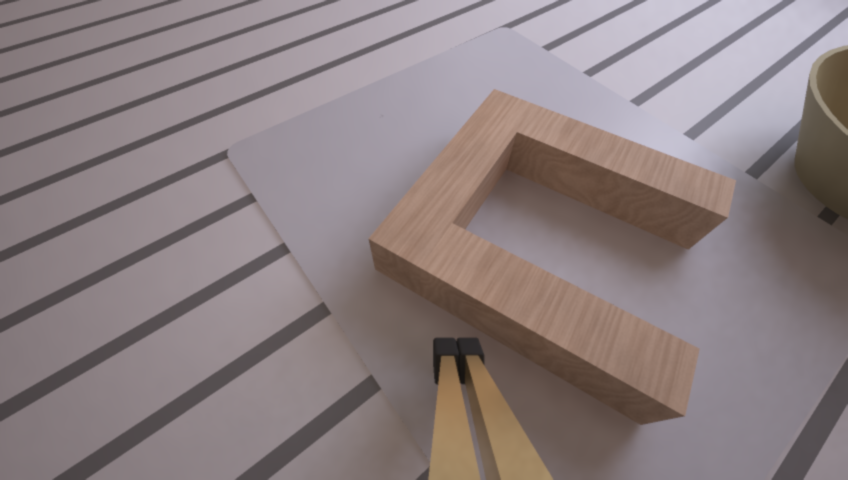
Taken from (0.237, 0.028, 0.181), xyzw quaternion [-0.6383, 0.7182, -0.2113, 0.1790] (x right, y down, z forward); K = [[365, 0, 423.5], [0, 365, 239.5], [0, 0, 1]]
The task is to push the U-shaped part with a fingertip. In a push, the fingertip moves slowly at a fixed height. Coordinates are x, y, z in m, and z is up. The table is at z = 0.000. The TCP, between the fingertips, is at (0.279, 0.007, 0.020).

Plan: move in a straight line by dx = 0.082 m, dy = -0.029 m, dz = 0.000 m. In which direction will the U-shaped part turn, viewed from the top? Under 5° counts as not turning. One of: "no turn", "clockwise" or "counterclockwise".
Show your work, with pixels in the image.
The push goes from (455, 351) to (482, 199).
In the image, it goes mostly up.
The center of mass is at (532, 215). Projected to the push's height, it's at (534, 211).
The push's line passes left of the center of mass.
Pushing up, left of the center of mass, turns it clockwise.
Answer: clockwise
